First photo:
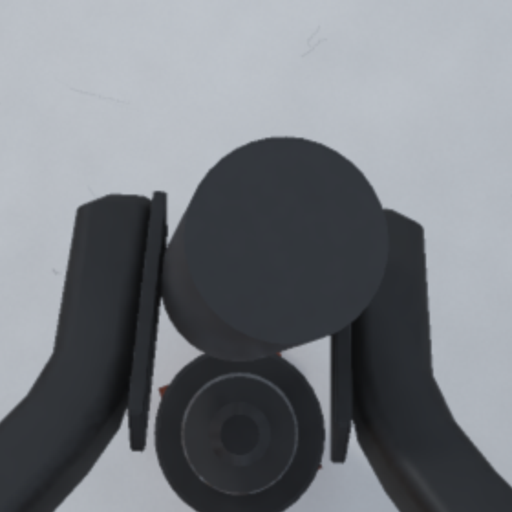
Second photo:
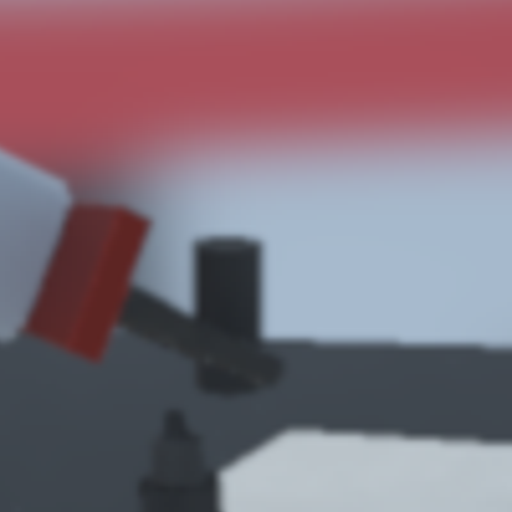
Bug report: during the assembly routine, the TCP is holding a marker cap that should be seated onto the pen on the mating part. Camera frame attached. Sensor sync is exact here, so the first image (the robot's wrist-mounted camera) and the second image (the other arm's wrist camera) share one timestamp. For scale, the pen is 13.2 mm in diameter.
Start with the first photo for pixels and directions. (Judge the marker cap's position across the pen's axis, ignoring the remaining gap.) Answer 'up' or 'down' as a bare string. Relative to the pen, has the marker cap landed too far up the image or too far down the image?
up
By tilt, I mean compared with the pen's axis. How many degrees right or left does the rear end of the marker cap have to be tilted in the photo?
6.7° left.
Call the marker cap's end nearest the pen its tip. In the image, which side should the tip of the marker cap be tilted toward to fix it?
Right
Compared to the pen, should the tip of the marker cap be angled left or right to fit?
Right.
